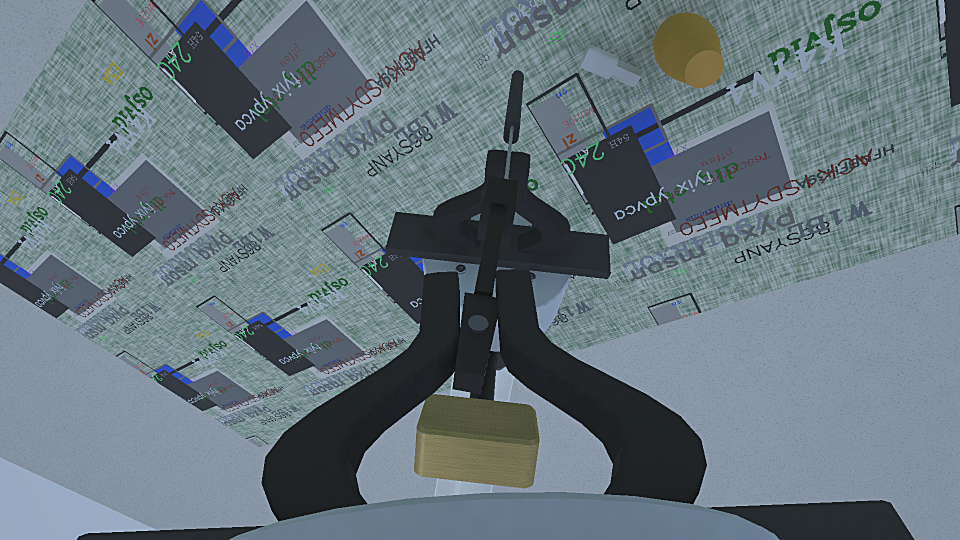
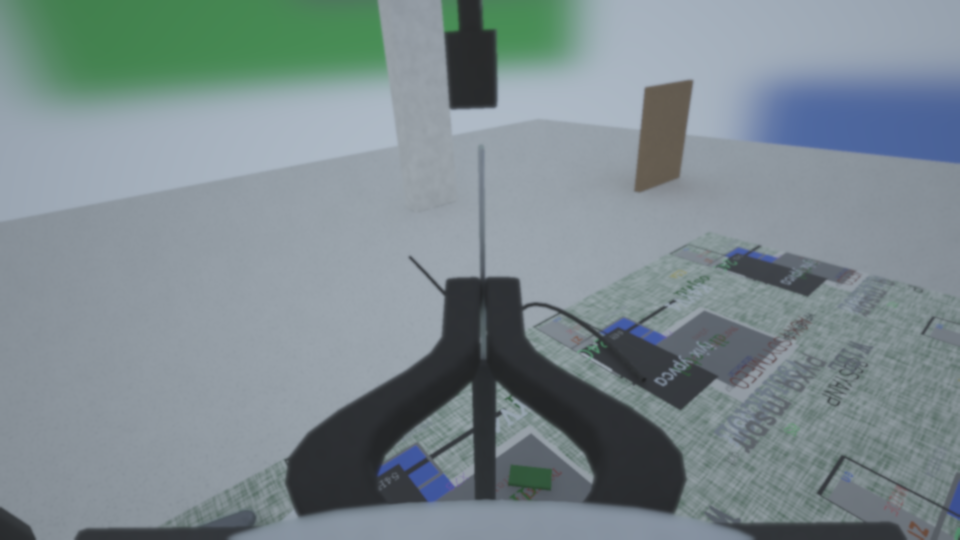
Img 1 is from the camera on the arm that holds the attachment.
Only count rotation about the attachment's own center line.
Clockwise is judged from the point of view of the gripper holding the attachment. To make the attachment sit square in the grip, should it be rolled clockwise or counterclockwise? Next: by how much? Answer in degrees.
counterclockwise, 8 deg
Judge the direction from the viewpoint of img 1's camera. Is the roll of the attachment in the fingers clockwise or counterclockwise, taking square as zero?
clockwise
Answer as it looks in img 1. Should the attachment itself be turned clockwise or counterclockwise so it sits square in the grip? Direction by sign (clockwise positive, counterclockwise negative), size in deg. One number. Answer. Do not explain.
-8
